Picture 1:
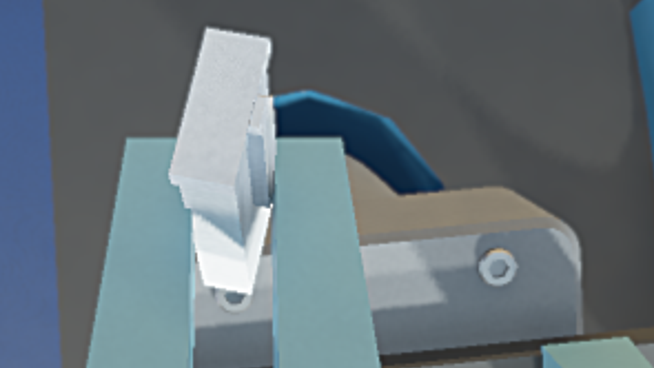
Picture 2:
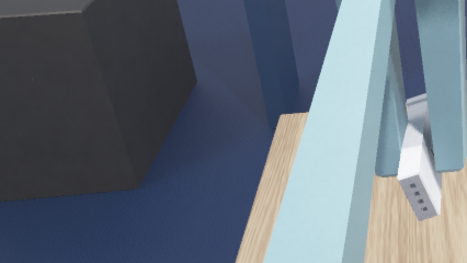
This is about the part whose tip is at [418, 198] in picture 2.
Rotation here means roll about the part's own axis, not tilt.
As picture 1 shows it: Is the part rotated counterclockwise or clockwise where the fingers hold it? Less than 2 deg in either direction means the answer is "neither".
Clockwise

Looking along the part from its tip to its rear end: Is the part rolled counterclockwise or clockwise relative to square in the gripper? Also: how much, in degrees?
Counterclockwise, 13 deg

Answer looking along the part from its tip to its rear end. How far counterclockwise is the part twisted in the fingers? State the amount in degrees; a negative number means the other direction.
13

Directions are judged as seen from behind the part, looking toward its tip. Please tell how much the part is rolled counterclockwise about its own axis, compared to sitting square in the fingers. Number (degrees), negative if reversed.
-13
